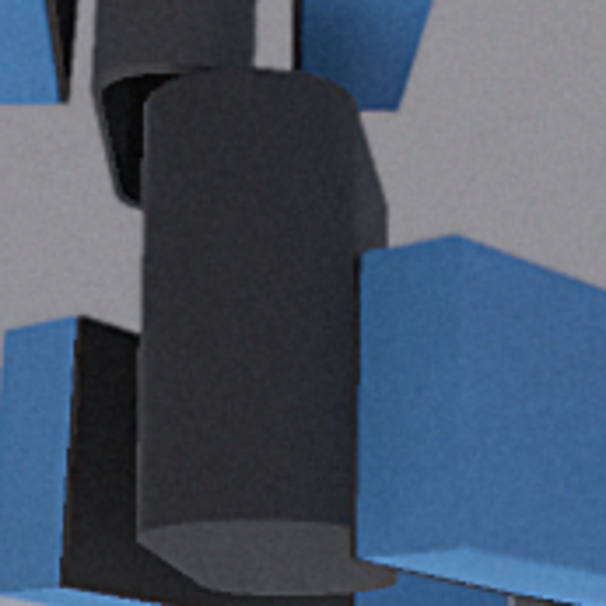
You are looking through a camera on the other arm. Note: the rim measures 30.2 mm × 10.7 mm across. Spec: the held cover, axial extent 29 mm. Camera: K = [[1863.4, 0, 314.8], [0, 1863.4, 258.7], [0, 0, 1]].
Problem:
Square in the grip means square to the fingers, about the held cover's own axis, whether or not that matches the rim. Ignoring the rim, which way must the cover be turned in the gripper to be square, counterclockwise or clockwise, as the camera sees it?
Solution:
It must be turned counterclockwise in the gripper.
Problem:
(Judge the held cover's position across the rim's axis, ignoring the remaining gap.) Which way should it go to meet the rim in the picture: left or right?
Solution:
Left
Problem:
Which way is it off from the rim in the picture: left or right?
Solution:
Right
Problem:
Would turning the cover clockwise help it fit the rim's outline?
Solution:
Yes.
